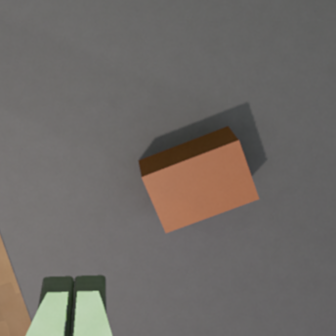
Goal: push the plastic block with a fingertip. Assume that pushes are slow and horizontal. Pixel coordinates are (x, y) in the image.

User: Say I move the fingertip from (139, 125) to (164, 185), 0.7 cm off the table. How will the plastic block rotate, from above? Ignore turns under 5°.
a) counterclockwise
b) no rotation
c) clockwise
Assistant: a
